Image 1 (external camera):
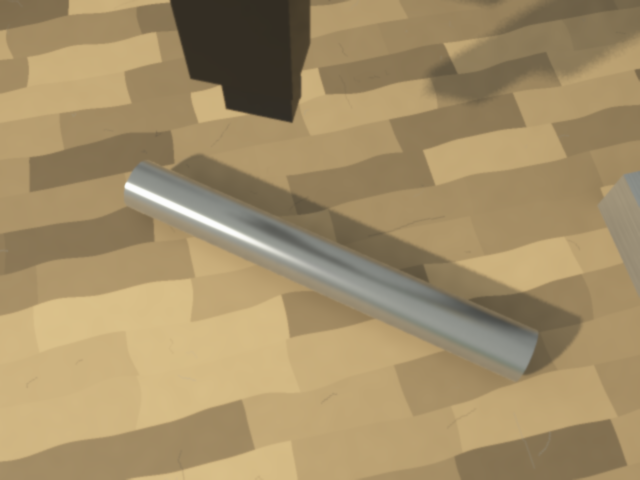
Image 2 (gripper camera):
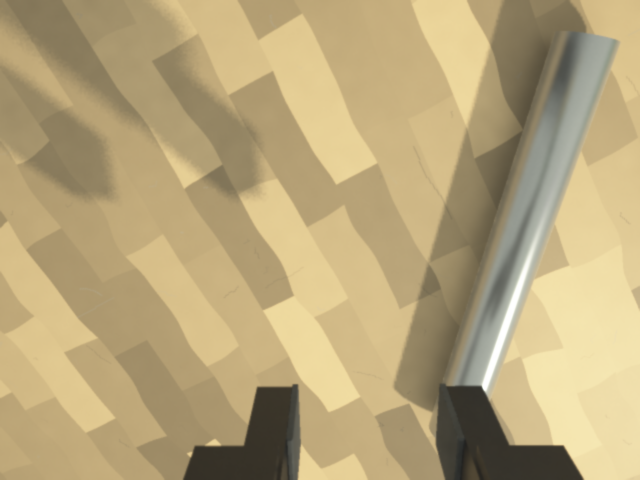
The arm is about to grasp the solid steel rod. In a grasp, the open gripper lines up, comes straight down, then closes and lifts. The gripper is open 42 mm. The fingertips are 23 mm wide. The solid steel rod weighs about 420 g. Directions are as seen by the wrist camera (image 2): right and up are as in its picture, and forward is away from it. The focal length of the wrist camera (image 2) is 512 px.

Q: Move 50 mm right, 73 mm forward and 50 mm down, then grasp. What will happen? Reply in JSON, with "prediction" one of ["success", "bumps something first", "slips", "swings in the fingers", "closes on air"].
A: {"prediction": "closes on air"}
